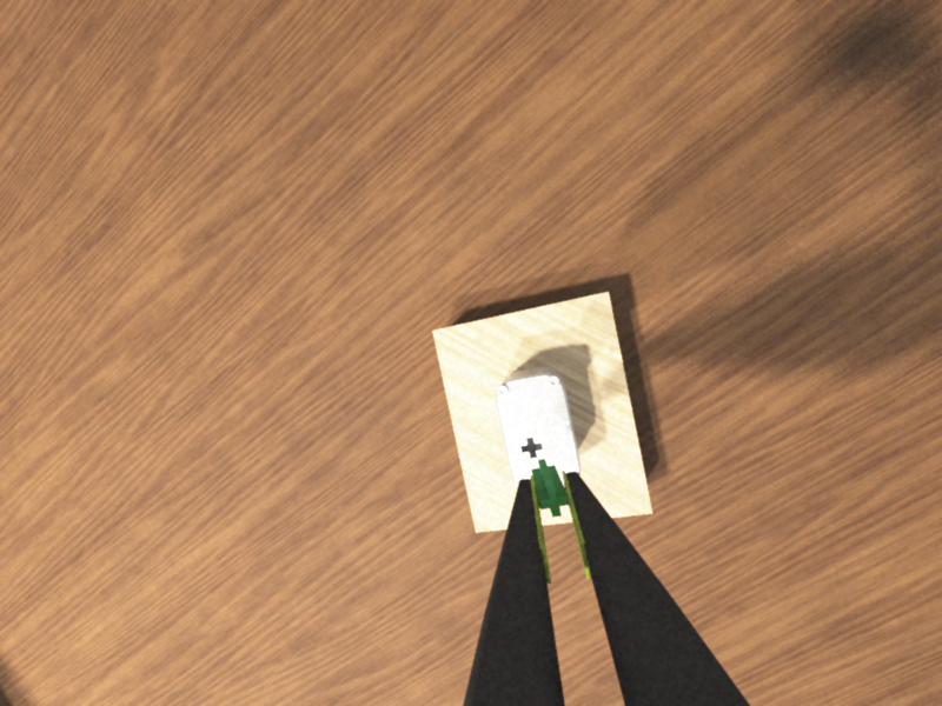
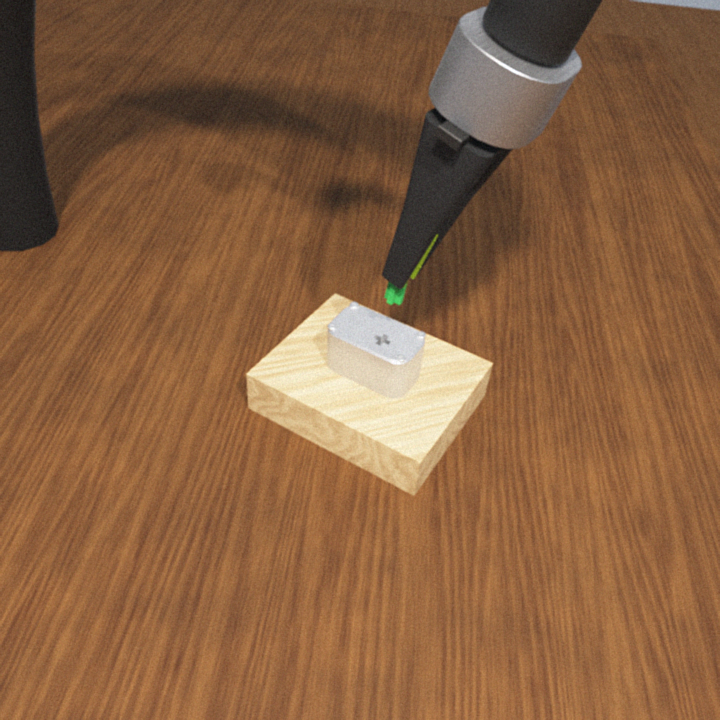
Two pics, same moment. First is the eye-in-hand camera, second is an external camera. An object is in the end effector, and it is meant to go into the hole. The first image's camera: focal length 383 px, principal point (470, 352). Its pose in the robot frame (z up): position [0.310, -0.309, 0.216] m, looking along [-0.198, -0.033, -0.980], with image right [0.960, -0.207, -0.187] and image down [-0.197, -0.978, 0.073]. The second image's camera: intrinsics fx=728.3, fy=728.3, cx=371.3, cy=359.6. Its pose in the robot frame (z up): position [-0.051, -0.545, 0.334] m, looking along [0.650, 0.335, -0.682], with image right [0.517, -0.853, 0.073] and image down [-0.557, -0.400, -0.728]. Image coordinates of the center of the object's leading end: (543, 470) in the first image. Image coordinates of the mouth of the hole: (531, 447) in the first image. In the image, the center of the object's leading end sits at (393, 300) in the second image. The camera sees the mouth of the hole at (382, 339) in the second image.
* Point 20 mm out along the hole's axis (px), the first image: (530, 460)
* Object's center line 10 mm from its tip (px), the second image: (396, 288)
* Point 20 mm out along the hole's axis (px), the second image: (384, 317)
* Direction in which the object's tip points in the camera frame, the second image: [-0.19, 0.77, 0.61]
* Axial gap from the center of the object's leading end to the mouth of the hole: 3.15 cm
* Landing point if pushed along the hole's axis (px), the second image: (388, 335)
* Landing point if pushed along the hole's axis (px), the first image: (543, 449)

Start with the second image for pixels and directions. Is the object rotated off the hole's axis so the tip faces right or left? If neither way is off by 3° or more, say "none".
Left

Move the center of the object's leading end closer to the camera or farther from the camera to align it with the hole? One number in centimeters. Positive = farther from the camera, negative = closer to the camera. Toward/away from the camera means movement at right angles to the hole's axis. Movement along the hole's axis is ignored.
-0.49

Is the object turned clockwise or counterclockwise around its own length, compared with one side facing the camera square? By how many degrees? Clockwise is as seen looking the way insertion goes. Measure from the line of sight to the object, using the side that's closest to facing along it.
Clockwise, 21.6°

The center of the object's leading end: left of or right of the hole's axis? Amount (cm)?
Right, 0.44 cm
